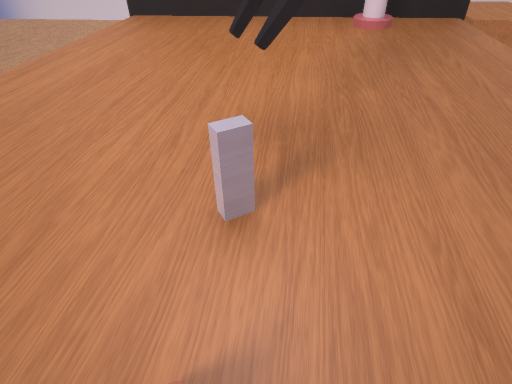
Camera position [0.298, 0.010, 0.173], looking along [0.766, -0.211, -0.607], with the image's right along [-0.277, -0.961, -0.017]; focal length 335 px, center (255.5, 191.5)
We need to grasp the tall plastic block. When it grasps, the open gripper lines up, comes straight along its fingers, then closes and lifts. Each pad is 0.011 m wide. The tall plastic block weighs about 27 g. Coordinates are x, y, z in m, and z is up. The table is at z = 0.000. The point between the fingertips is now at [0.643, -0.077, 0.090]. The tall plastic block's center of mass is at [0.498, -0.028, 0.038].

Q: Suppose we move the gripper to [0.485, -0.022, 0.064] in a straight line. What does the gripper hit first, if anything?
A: The tall plastic block
